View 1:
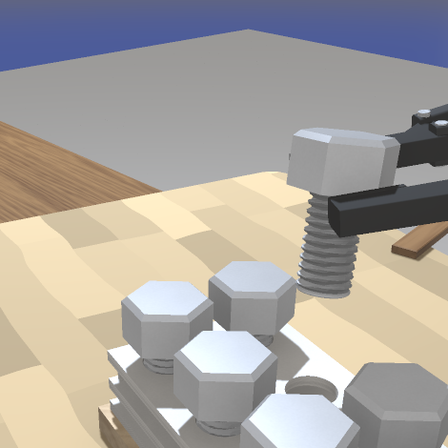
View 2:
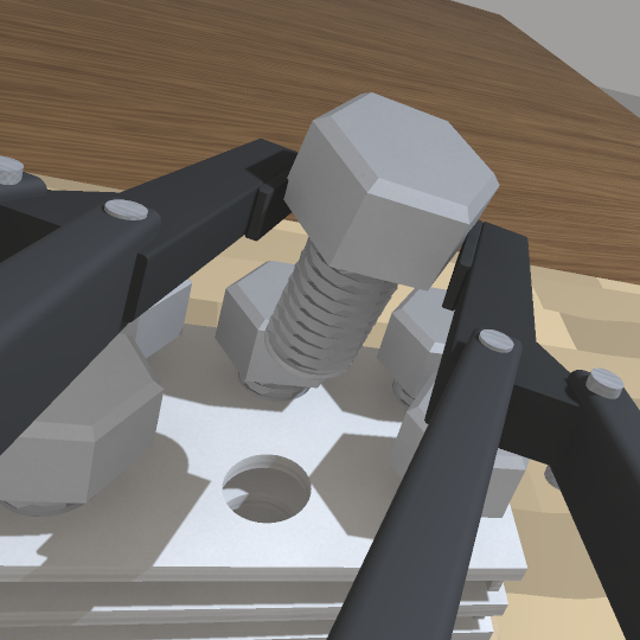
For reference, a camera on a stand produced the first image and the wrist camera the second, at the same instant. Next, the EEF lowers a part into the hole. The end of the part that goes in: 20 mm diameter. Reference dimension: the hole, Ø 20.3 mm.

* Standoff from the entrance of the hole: 43.2 mm
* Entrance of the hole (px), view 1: [311, 390]
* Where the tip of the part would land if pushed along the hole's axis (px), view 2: [267, 487]
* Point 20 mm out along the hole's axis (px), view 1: [316, 346]
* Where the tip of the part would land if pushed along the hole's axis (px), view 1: [311, 390]
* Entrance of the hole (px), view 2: [267, 487]
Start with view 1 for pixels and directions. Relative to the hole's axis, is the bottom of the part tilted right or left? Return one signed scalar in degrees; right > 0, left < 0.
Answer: -3
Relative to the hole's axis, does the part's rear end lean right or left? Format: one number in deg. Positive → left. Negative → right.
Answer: -3
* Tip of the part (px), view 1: [322, 290]
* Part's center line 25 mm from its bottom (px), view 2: [353, 263]
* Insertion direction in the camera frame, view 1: [0.01, 0.86, 0.51]
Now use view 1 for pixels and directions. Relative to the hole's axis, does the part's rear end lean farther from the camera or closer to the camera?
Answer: Farther
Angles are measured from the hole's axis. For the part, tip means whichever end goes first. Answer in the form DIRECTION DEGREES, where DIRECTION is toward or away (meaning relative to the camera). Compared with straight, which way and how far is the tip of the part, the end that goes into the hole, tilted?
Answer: toward 12
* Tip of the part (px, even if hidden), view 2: [309, 345]
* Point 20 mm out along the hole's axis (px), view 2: [286, 425]
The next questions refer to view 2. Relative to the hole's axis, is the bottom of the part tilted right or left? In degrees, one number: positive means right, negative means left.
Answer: -9
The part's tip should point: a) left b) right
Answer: b
